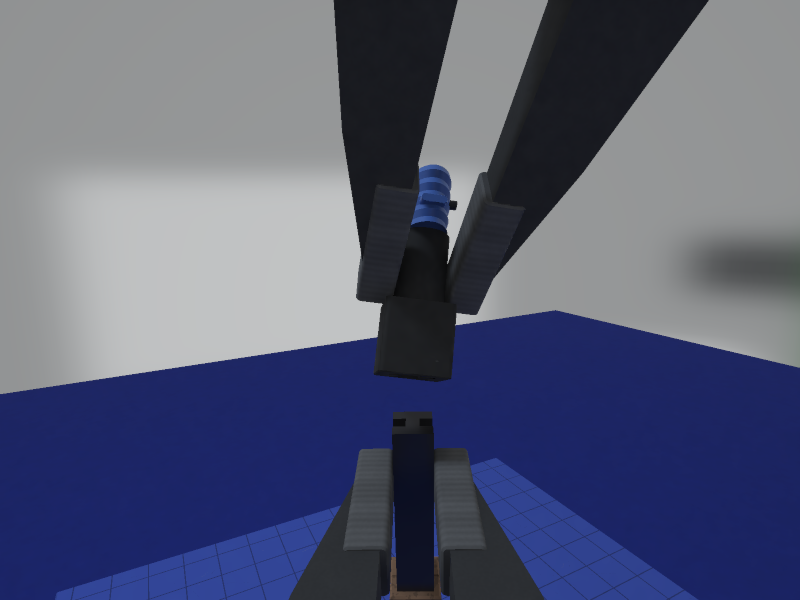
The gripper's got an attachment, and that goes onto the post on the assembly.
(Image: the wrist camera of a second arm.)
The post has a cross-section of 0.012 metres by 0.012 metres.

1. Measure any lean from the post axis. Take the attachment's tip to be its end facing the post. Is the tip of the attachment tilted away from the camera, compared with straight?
No

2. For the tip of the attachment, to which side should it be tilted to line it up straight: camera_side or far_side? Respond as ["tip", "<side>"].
["tip", "far_side"]

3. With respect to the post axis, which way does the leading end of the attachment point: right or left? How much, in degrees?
Left, 6.5°

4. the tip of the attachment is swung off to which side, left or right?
left

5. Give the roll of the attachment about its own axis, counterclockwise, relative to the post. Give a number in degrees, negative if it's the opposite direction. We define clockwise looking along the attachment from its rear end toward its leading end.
6.8

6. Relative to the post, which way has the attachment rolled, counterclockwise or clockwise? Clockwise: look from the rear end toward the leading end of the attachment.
Counterclockwise

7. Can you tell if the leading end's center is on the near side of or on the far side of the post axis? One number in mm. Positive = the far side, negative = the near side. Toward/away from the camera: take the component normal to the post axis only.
1.5

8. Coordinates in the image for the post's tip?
(412,422)

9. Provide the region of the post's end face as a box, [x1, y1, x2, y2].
[392, 411, 433, 434]

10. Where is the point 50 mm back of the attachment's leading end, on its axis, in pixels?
(425,216)

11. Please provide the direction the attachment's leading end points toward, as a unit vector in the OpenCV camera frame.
[-0.10, 0.97, -0.22]

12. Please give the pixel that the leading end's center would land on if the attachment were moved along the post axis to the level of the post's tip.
(411,419)

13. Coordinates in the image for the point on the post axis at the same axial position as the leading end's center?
(411,379)

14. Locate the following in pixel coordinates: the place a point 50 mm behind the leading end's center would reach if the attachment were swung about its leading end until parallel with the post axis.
(407,203)
